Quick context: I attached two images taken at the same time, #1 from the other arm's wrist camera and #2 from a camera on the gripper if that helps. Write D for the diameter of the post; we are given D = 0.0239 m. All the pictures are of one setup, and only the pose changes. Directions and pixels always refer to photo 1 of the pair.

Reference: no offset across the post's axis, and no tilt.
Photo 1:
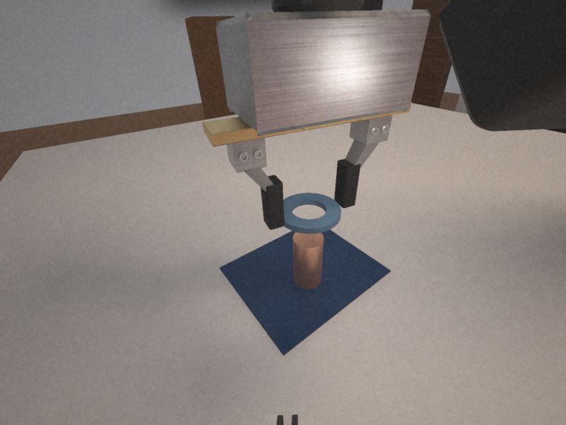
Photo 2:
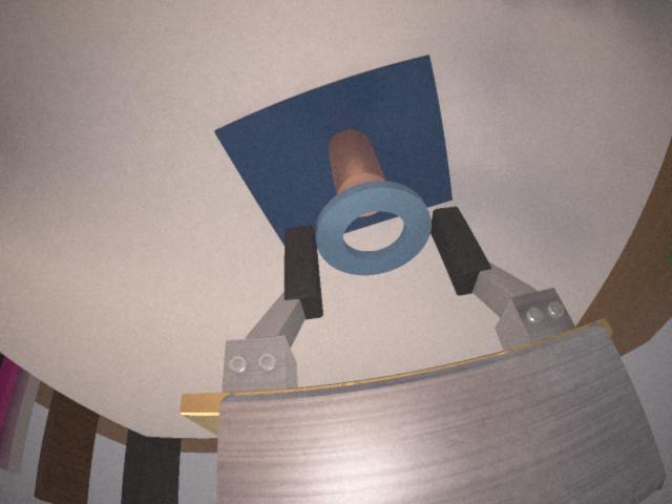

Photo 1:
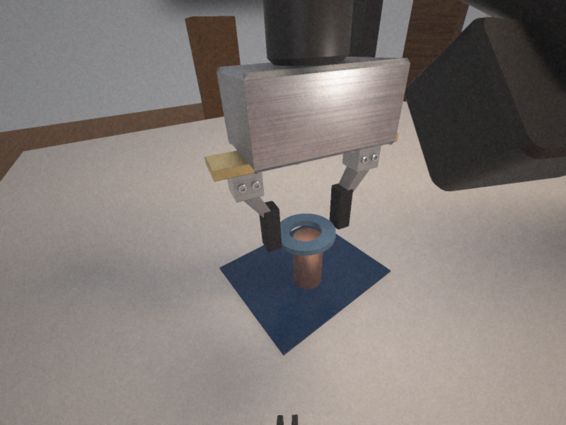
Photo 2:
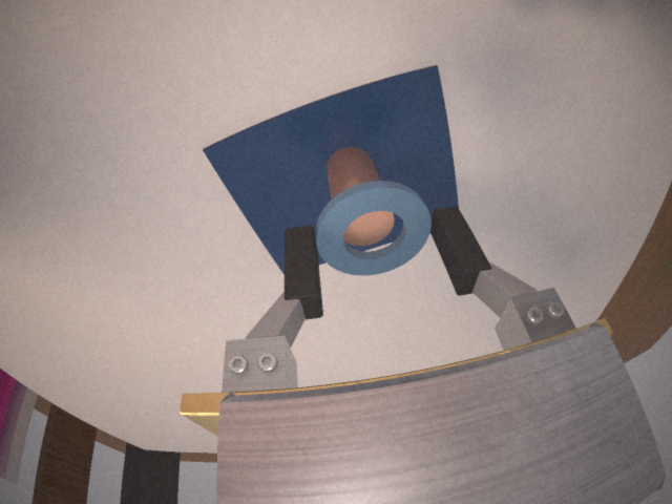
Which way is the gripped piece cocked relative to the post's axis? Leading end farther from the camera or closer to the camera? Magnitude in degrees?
closer, 1°
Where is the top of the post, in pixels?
(308, 237)
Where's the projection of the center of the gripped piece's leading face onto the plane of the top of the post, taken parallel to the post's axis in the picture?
(305, 238)

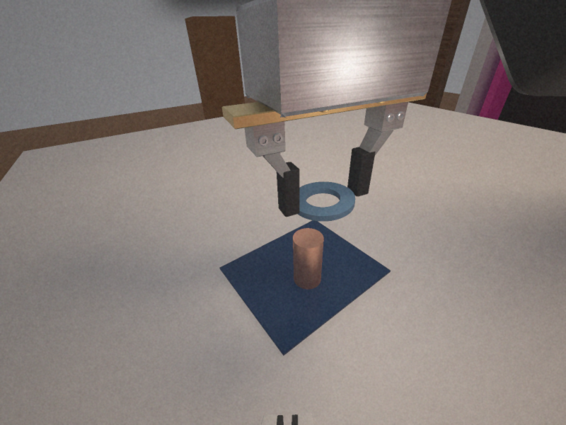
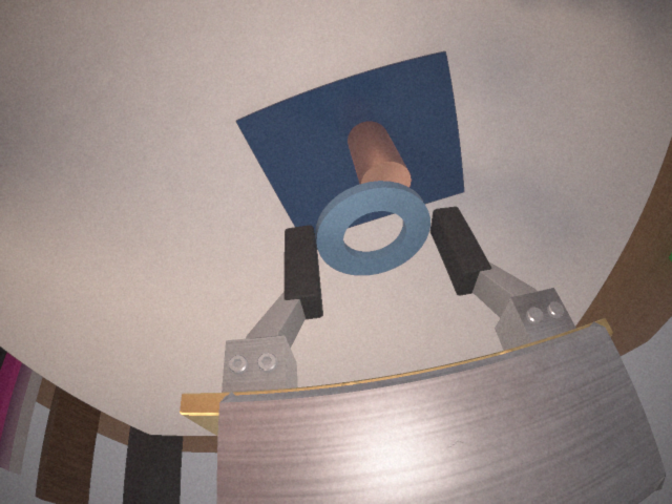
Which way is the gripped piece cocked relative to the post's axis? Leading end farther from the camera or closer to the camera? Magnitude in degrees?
farther, 1°
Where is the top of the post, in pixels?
(308, 237)
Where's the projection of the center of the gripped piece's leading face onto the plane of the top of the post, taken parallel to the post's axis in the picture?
(320, 232)

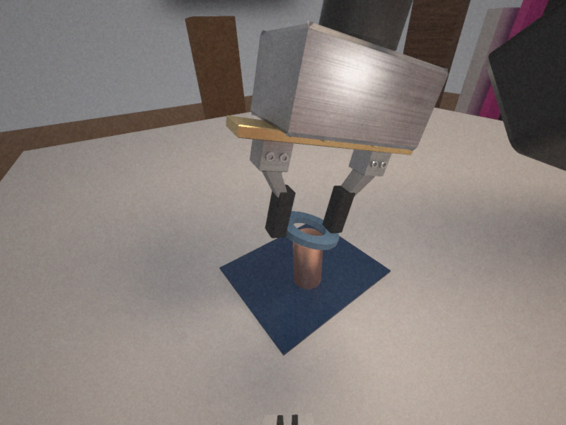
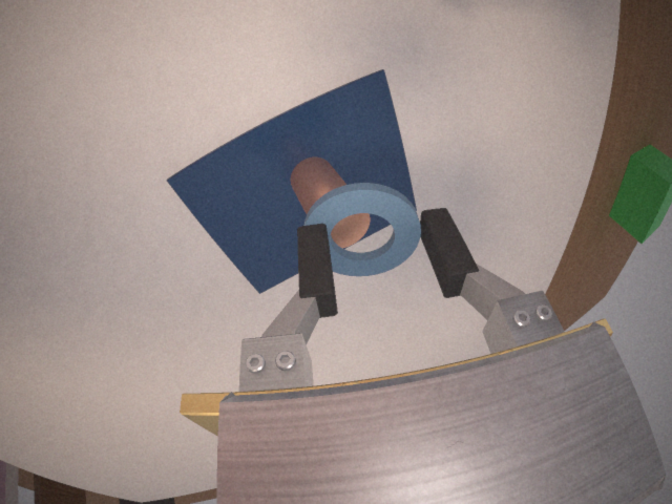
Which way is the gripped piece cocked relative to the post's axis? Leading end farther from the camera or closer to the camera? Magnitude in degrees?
closer, 12°
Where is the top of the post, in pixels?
(308, 237)
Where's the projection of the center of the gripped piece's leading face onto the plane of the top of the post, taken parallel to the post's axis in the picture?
(307, 242)

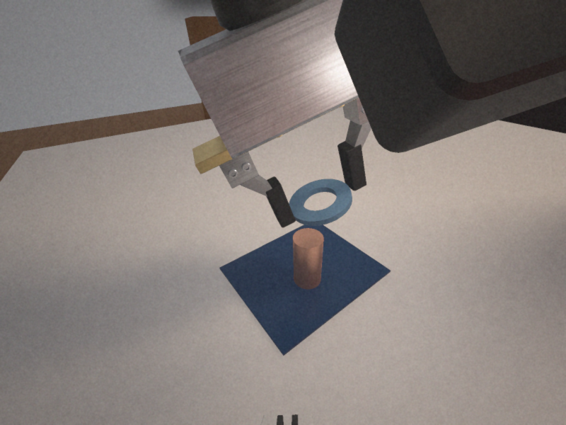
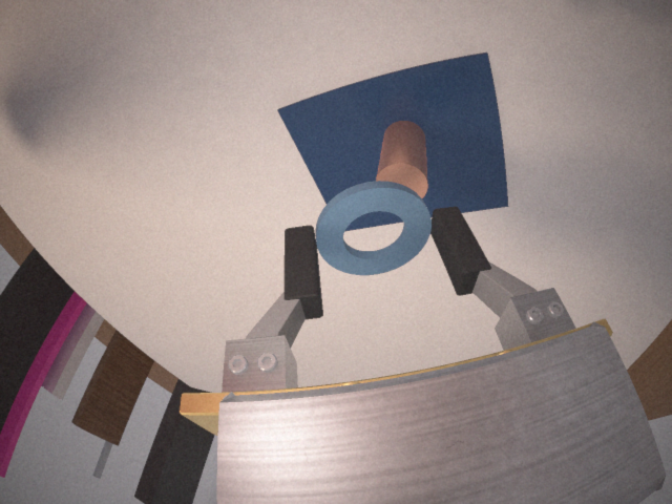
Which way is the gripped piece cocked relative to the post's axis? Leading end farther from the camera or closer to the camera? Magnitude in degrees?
farther, 8°
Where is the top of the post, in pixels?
(308, 237)
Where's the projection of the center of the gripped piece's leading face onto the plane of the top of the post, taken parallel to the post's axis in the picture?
(318, 233)

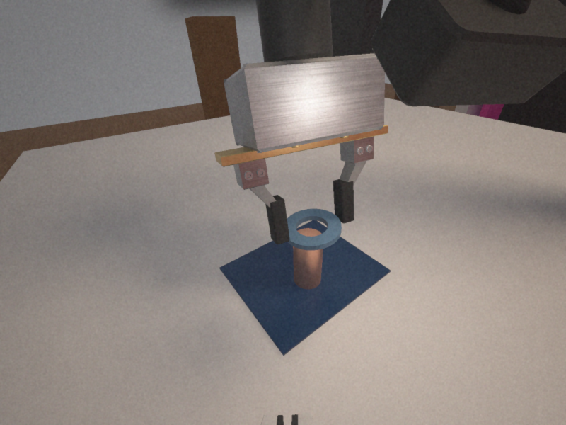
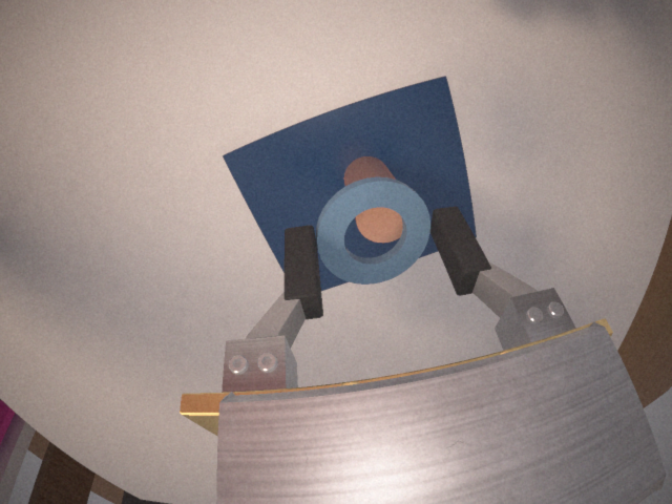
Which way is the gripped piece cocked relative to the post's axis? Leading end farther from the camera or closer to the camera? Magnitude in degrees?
farther, 2°
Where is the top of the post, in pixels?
(308, 237)
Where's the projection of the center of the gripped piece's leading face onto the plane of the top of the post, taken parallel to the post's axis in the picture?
(311, 232)
